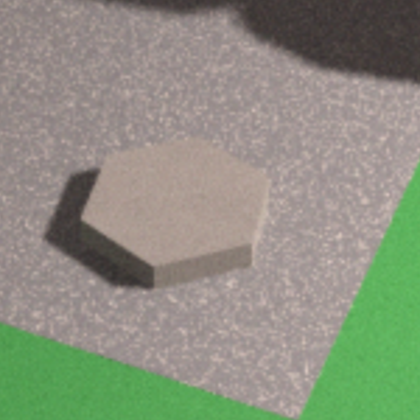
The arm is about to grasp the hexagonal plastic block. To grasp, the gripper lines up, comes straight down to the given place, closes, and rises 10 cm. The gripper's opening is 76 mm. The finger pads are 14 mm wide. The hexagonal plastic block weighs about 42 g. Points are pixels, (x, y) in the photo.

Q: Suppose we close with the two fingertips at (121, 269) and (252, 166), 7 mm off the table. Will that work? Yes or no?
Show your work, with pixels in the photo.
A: Way in: clear.
The fingers overlap it by 6 mm from their tips.
Width at the pads: 65 mm
Once gripped, the pads press on it head-on.
Weight: about 42 g
Center of mass: (177, 209), 6 mm horizontally from the middle of where it's gripped
The pads can hold that.
Answer: Yes
